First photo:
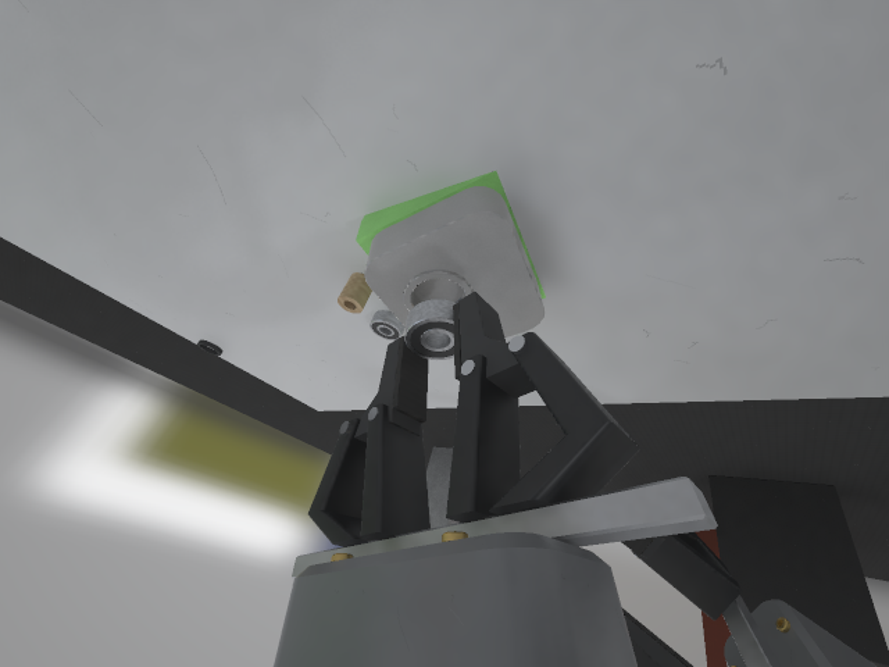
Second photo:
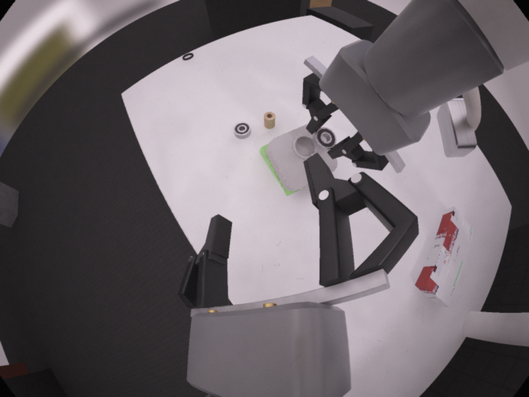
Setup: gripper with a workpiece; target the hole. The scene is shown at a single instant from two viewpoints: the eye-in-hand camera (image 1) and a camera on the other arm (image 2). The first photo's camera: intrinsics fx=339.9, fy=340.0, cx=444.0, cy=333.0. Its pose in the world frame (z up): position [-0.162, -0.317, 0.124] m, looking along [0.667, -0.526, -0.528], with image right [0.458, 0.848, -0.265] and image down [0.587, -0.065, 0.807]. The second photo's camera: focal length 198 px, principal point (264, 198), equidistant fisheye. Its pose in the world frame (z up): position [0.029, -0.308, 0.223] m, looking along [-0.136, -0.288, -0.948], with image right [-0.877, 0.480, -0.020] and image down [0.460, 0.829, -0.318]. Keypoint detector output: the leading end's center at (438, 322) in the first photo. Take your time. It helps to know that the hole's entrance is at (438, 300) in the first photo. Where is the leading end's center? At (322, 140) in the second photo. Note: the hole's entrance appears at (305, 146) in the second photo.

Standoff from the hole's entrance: 24.1 mm
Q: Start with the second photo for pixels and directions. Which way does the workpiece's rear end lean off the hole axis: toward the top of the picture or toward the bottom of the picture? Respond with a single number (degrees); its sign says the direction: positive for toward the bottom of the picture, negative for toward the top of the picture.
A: 0
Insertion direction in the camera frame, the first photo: [0.00, -0.75, 0.66]
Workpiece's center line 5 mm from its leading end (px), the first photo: (438, 332)
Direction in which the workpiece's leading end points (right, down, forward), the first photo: [0.00, -0.75, 0.66]
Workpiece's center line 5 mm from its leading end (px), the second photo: (324, 138)
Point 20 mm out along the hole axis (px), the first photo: (438, 334)
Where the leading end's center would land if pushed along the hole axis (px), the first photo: (439, 280)
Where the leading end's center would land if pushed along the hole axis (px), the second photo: (314, 147)
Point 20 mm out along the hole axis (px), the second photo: (311, 140)
